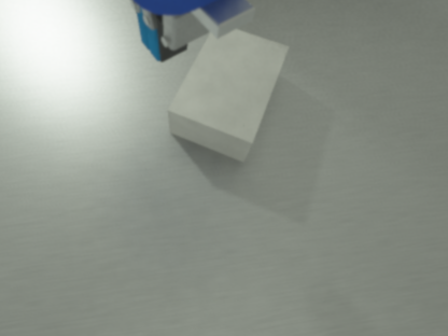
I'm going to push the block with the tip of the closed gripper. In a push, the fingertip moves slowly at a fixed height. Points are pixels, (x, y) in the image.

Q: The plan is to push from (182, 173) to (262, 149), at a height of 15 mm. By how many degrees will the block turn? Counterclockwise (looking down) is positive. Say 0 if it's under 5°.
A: 30
